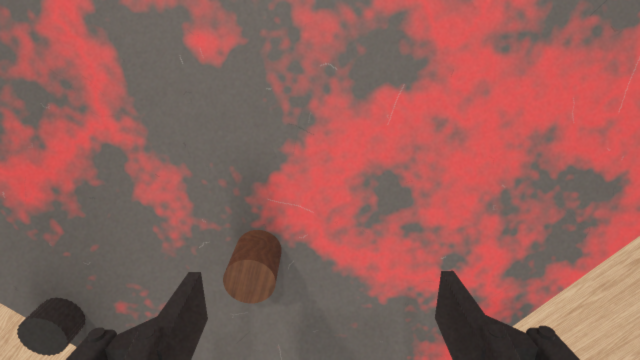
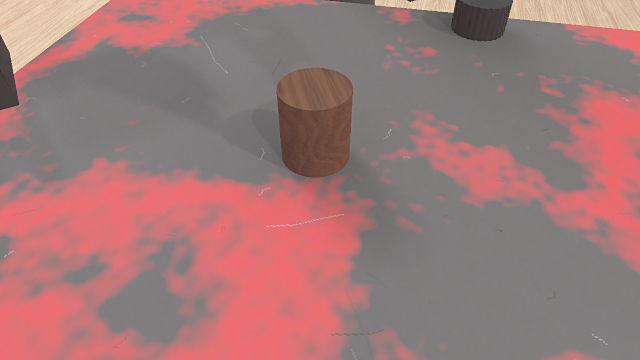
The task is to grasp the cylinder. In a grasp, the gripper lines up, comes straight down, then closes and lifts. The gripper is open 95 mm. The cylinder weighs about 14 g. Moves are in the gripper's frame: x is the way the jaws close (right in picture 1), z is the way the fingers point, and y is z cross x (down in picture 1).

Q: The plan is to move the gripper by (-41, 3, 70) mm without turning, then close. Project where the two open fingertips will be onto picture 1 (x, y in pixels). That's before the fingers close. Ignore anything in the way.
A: (171, 223) and (331, 223)

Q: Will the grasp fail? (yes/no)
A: yes

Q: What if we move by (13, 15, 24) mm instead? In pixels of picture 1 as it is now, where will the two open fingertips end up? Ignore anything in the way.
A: (250, 288) and (446, 287)

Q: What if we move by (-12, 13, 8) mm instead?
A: (187, 309) and (402, 308)
